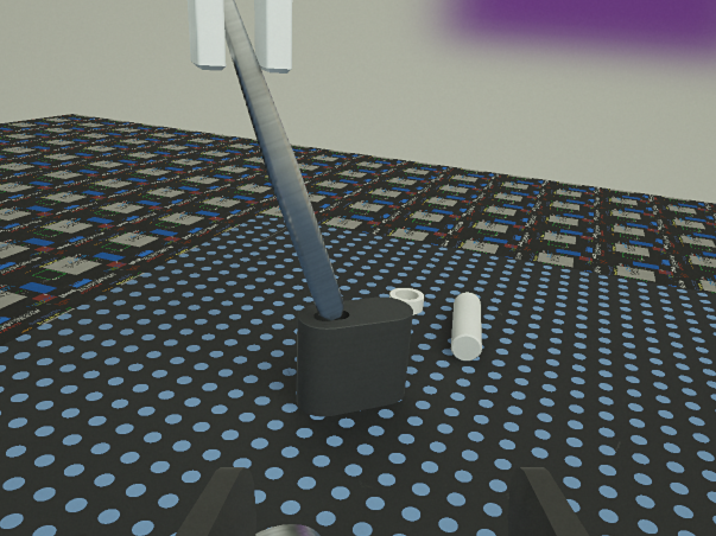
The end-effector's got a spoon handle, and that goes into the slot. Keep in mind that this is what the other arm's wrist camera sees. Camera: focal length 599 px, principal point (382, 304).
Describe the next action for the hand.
Swing the spoon handle's tail end 18 degrees to the right and 8 degrees further from the camera, pivoting on its lower end. Shift the spoon handle 6 mm further from the camera. Then guide it straight in.
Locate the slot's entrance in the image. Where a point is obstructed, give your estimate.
(331, 315)
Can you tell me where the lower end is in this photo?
(334, 317)
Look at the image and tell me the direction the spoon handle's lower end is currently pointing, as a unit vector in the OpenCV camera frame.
[0.23, 0.81, 0.54]
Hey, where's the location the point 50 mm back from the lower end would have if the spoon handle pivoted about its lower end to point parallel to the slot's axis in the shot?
(339, 192)
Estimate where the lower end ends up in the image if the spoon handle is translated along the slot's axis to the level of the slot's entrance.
(334, 322)
